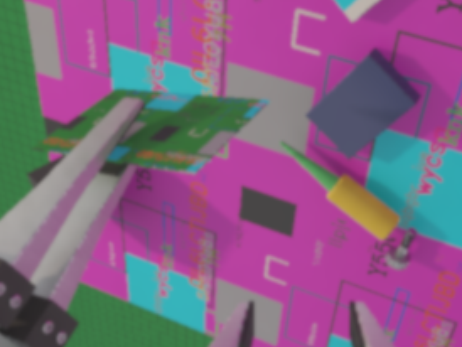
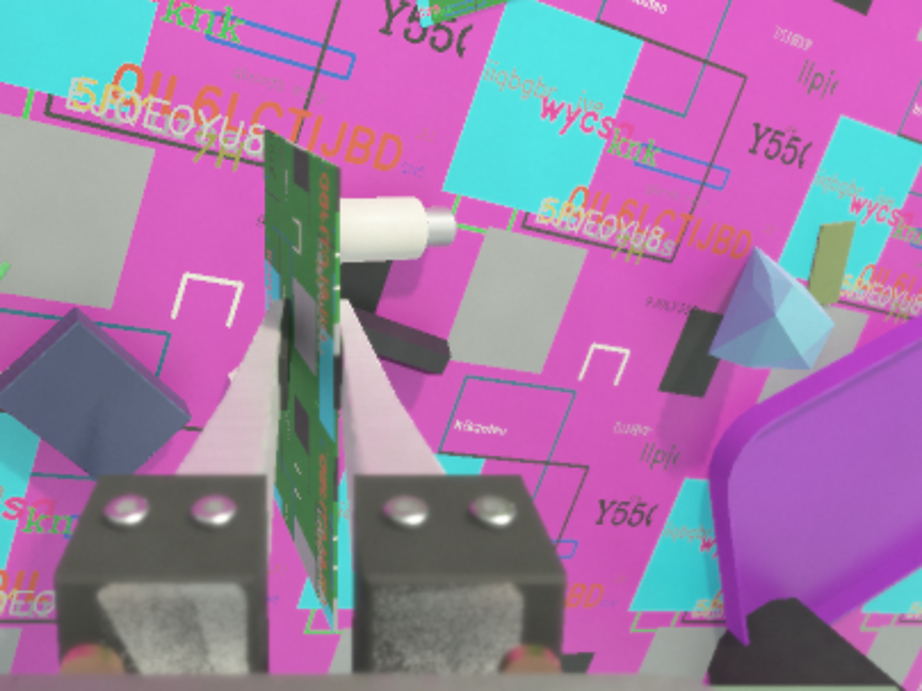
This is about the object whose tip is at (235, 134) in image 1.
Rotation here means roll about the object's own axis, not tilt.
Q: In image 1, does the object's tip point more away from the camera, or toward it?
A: toward
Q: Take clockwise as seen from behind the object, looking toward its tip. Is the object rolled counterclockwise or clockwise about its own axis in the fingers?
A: counterclockwise
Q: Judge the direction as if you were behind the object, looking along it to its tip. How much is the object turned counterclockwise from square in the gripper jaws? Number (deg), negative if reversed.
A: 16
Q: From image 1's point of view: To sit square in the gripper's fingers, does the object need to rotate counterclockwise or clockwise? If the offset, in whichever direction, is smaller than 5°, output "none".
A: counterclockwise
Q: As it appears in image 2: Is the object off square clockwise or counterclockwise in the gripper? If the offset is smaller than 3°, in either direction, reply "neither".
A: counterclockwise
